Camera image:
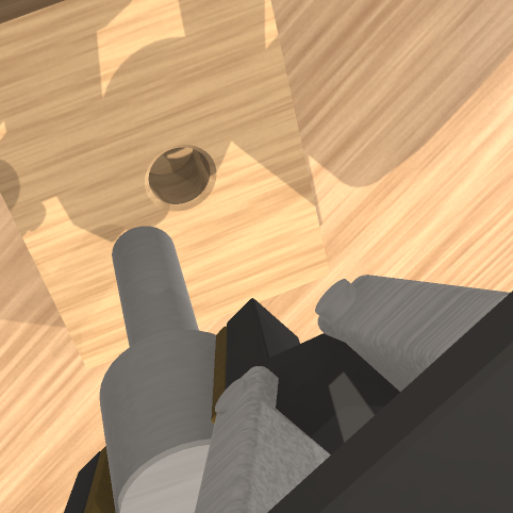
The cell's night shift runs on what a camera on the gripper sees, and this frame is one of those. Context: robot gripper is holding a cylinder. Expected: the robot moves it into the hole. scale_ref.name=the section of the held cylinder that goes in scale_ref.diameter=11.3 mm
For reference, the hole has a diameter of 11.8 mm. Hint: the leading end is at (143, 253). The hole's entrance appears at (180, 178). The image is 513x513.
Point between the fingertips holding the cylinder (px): (184, 408)
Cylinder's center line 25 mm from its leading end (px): (164, 339)
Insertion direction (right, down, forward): [-0.30, -0.61, 0.74]
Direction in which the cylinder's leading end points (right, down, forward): [-0.21, -0.62, 0.75]
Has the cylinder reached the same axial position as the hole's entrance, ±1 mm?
No
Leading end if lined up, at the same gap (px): (197, 209)
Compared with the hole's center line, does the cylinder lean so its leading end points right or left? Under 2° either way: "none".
Right
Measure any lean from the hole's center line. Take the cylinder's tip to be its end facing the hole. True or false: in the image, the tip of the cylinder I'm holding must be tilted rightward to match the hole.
False
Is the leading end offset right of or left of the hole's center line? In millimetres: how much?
Left, 12 mm
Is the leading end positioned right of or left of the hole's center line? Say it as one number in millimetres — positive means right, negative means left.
-12
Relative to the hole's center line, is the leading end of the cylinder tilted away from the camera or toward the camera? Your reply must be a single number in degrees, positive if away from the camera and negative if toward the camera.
2
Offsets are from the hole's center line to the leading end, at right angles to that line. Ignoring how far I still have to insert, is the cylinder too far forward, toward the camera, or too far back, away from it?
It's too far back.
